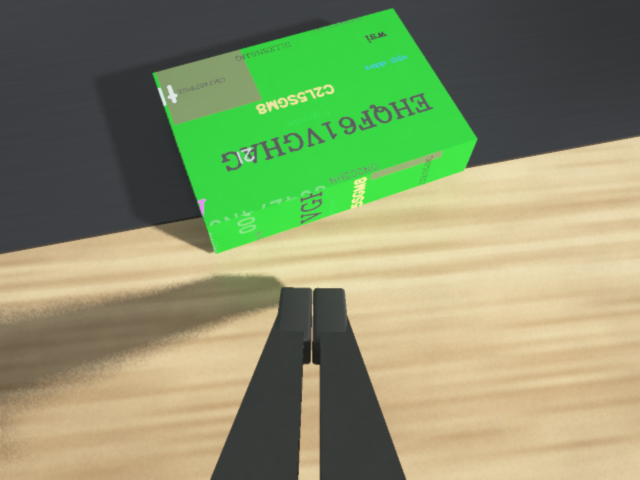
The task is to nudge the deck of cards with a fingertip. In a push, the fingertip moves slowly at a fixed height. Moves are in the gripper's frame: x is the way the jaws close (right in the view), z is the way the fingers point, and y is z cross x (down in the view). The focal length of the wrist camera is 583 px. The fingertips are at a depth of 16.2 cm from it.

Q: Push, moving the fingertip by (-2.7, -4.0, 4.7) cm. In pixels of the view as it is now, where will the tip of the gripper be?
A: (233, 119)

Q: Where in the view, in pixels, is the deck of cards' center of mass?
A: (310, 122)

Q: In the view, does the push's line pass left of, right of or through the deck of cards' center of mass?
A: Left of it

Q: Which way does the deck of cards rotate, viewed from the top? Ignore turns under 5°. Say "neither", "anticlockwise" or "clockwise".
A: clockwise

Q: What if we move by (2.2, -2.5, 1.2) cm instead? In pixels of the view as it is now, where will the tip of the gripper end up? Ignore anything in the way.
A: (391, 200)

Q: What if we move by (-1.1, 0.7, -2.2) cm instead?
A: (265, 363)

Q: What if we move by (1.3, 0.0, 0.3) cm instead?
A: (357, 294)
